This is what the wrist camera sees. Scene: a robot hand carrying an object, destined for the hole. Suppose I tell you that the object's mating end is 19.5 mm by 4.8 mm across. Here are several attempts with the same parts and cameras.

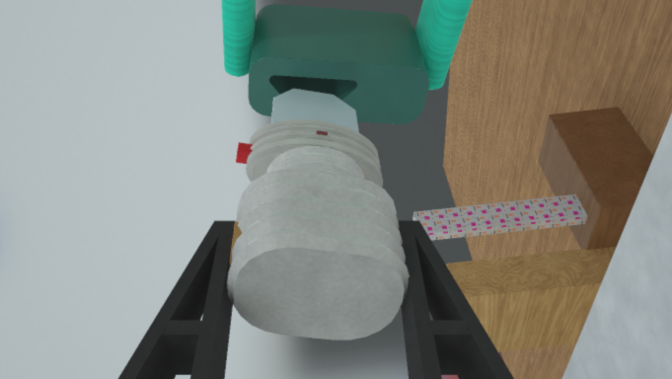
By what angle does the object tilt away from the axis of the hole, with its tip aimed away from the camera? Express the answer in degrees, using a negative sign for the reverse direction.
6.6

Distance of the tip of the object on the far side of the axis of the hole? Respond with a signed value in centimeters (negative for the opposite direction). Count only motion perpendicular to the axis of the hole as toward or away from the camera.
0.01

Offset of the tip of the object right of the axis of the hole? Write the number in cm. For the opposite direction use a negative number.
0.00

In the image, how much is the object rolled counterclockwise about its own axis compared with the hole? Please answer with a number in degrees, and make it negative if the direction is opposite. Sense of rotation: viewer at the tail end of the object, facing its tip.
-5.7

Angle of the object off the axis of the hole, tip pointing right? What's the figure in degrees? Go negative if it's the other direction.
-0.4

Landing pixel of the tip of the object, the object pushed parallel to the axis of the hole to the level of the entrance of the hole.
x=312, y=90

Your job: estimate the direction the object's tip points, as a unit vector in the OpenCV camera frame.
[-0.02, -0.58, 0.81]

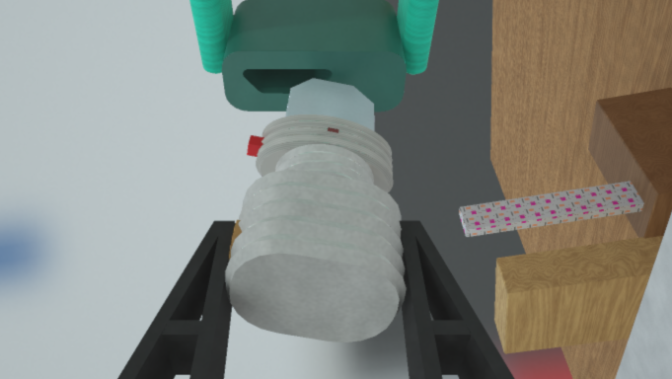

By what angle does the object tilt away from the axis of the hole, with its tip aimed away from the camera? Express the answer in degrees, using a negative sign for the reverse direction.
3.1

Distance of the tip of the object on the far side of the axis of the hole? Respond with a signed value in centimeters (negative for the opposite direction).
-0.06

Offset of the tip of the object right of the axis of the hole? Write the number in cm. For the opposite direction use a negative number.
1.09

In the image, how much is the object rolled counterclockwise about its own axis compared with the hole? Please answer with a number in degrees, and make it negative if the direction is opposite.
-10.3

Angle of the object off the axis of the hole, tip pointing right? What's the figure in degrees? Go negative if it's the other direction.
3.4

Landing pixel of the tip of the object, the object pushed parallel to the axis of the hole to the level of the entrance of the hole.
x=332, y=80

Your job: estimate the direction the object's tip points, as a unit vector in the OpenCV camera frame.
[0.06, -0.63, 0.77]

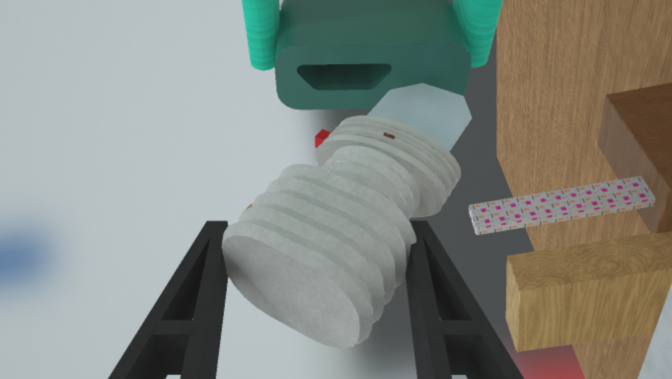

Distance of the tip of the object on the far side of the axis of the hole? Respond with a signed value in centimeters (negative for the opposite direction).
0.73

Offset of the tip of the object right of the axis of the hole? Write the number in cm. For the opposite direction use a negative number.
2.14

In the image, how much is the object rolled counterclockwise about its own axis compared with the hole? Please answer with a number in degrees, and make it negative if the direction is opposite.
-1.0

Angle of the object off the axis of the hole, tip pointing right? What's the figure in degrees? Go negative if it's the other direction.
30.6

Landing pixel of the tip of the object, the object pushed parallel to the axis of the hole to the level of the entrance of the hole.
x=439, y=86

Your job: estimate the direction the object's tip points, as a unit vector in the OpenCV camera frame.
[0.52, -0.57, 0.63]

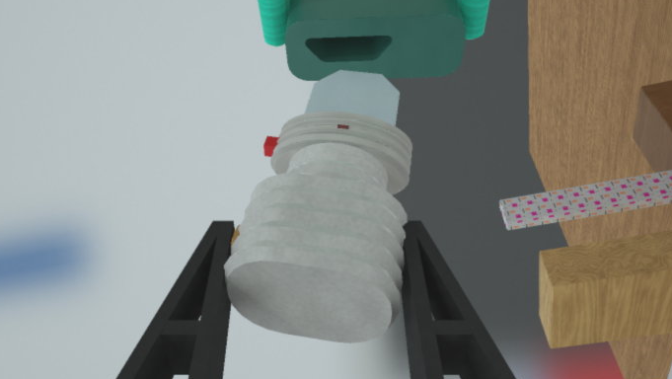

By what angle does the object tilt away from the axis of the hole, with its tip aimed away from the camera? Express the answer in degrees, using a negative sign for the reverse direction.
-0.1

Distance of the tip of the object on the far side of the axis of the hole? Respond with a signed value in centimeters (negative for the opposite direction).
0.04

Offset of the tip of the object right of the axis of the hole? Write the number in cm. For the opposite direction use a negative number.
0.27

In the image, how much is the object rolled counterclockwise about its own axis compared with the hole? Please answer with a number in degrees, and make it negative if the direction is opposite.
-3.5

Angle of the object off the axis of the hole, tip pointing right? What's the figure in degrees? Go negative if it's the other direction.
8.6

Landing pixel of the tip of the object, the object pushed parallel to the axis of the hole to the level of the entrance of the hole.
x=359, y=50

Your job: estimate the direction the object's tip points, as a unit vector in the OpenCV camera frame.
[0.18, -0.67, 0.72]

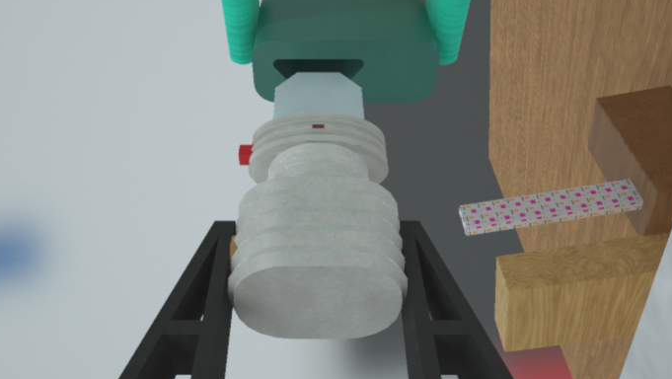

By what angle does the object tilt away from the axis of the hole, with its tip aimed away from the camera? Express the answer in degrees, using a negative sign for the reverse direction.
0.0

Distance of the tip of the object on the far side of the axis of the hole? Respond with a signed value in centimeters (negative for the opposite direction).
0.00

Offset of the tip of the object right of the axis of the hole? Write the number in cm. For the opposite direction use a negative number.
0.00

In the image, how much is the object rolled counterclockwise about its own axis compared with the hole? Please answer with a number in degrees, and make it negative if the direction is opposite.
0.0

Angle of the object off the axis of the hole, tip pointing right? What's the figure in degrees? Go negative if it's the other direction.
0.0

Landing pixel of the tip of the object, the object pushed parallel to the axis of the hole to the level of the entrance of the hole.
x=318, y=71

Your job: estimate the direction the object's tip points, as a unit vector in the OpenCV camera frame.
[0.00, -0.67, 0.74]

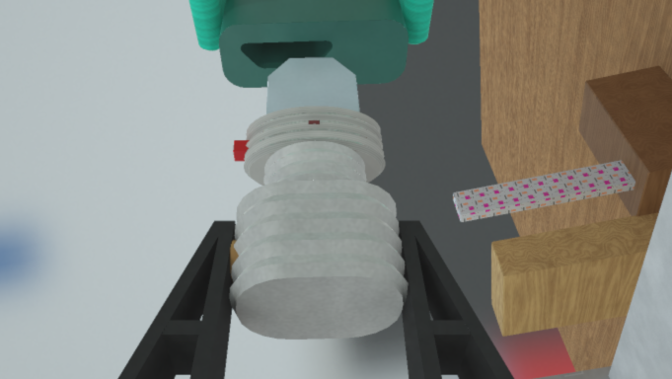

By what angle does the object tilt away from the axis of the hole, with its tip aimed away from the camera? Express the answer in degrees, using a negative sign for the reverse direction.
-4.3

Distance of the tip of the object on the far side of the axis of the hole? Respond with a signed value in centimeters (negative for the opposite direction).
-0.05

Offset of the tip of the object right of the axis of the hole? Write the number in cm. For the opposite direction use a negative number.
0.57

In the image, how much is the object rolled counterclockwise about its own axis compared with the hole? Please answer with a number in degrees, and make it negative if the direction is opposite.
-1.1

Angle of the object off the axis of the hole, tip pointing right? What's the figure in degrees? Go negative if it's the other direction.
-0.1

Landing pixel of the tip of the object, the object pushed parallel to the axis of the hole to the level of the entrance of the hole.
x=310, y=53

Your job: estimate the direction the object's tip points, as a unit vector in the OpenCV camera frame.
[-0.03, -0.74, 0.68]
